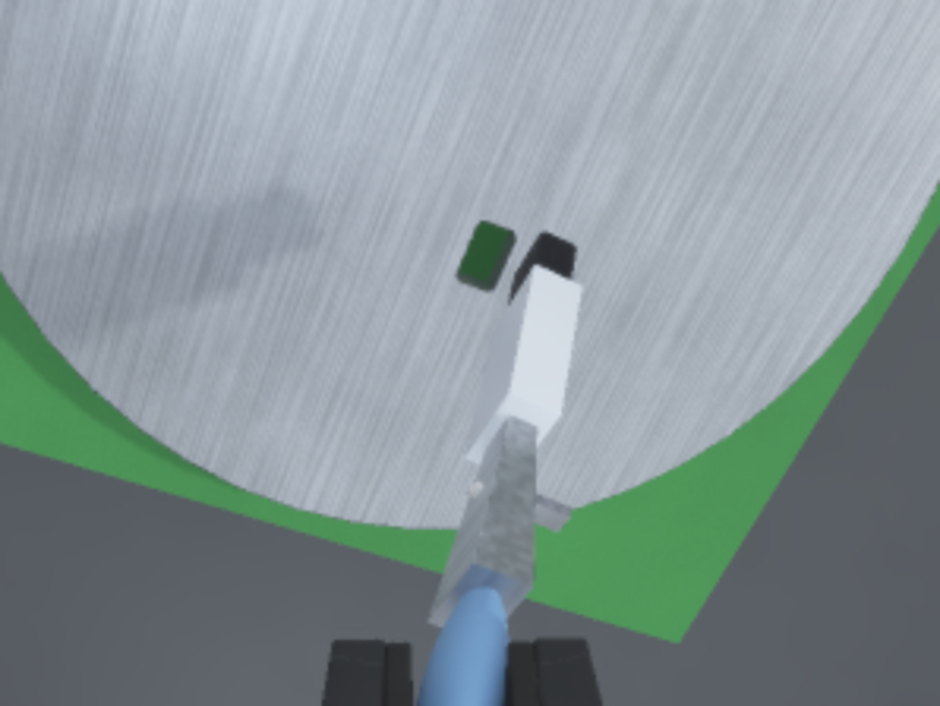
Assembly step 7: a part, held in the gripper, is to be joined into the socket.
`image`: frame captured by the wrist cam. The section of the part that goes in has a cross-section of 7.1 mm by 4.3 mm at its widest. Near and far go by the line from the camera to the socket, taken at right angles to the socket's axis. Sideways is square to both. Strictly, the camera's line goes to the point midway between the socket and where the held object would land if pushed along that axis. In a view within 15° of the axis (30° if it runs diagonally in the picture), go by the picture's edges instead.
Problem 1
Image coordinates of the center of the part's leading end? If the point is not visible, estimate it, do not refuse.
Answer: (545, 260)

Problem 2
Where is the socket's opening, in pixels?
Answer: (486, 257)

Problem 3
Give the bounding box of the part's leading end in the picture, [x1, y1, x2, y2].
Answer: [512, 227, 579, 291]

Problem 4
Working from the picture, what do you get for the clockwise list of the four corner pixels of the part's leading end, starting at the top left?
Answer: (542, 227), (579, 245), (548, 291), (512, 275)

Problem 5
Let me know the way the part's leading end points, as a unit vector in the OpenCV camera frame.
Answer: [0.19, -0.81, 0.55]

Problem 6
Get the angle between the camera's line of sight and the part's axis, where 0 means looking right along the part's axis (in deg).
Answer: 39 deg

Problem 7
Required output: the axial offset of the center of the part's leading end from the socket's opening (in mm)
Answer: 22.7 mm

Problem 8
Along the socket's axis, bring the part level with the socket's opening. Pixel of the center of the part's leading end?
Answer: (510, 200)

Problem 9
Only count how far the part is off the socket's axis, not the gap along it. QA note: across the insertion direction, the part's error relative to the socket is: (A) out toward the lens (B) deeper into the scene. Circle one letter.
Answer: A

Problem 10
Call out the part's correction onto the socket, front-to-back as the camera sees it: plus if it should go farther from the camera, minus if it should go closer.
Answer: +4.7 mm

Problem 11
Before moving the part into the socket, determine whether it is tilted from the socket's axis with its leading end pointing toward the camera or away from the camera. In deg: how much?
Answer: toward, 11 deg

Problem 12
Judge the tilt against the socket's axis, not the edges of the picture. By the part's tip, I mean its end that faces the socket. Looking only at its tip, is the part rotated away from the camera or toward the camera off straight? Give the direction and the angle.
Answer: Toward the camera, 11°

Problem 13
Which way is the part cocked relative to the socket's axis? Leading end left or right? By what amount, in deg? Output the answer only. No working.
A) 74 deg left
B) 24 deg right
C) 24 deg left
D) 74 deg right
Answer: B

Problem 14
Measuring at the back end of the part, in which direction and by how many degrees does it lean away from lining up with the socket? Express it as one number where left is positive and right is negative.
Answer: +24°

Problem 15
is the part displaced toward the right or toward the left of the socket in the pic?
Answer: toward the right

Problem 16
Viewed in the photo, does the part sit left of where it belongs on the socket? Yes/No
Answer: No
